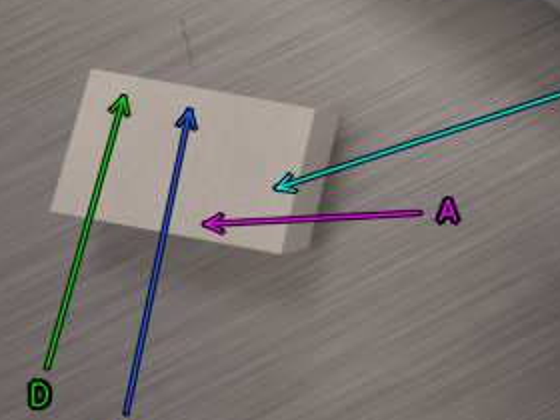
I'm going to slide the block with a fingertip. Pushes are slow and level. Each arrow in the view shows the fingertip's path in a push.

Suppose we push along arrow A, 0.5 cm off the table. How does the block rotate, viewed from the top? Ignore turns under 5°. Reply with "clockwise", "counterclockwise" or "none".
clockwise
